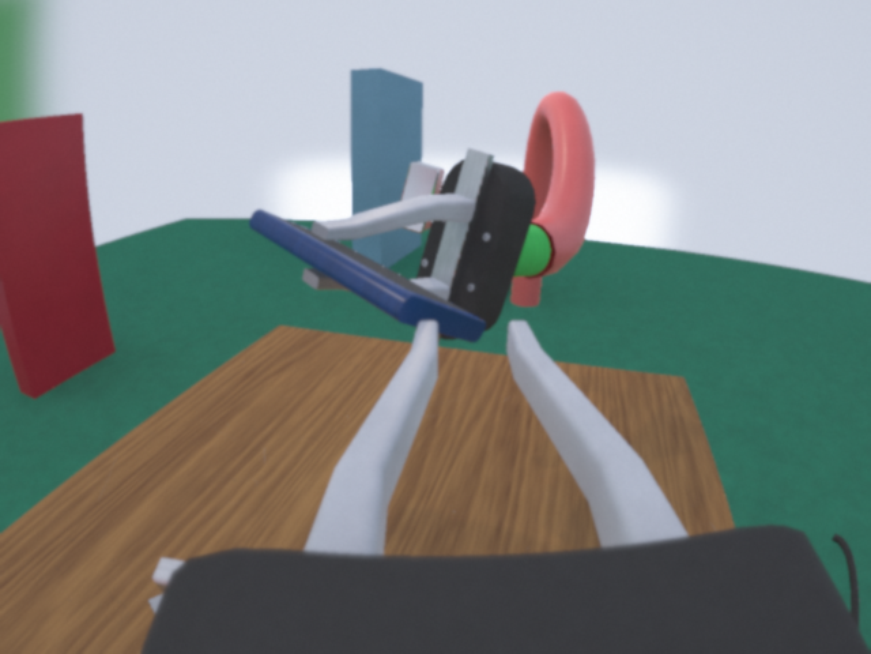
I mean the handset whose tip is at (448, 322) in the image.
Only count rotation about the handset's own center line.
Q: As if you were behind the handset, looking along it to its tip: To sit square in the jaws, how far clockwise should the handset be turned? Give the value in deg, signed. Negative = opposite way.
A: +19
